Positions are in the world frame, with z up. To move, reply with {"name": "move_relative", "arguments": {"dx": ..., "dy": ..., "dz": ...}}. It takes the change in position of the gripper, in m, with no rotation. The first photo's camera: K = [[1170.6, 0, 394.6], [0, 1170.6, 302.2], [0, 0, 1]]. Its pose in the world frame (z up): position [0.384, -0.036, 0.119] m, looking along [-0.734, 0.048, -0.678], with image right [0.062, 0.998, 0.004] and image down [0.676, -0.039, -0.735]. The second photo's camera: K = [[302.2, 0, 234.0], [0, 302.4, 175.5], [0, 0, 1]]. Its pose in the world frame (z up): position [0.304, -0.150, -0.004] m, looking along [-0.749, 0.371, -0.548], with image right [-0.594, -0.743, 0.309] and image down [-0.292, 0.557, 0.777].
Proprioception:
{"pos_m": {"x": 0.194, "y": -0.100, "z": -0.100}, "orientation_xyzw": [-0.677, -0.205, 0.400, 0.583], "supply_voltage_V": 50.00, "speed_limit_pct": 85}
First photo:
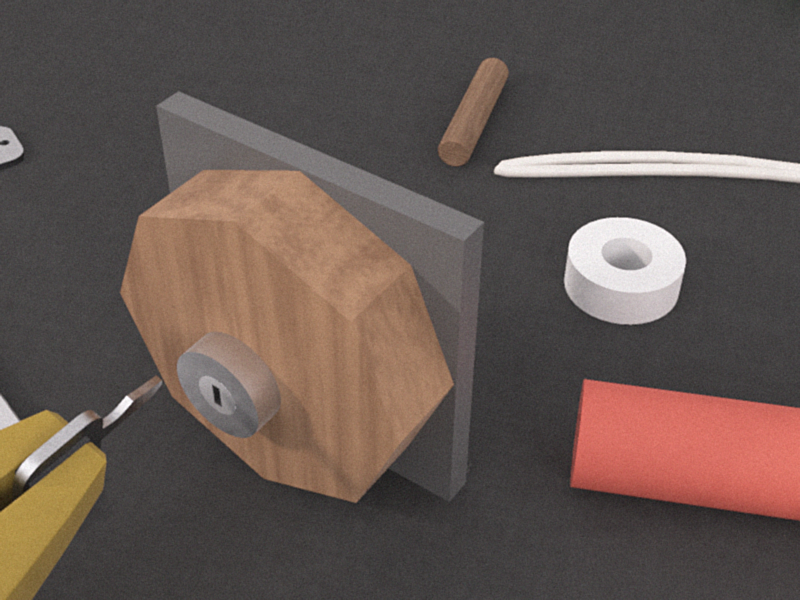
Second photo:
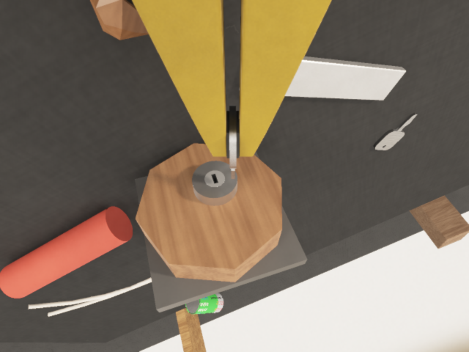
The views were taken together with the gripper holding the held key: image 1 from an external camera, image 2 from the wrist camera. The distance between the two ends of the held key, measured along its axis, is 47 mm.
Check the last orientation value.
[-0.677, -0.205, 0.400, 0.583]
